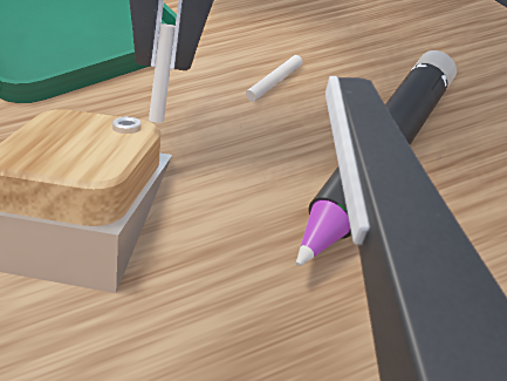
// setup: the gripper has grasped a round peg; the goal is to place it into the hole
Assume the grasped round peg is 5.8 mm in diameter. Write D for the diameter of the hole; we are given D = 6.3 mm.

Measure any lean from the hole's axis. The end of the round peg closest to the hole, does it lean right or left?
It leans left.
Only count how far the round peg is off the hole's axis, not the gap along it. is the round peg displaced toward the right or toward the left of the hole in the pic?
toward the right
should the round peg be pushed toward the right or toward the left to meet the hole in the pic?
toward the left
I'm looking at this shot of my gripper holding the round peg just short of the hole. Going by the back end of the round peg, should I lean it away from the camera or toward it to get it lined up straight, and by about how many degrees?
Toward the camera, 6°
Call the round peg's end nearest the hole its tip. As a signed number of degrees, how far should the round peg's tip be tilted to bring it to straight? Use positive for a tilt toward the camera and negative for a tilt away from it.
-6°
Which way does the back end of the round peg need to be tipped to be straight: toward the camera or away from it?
The back end needs to be tipped toward the camera.
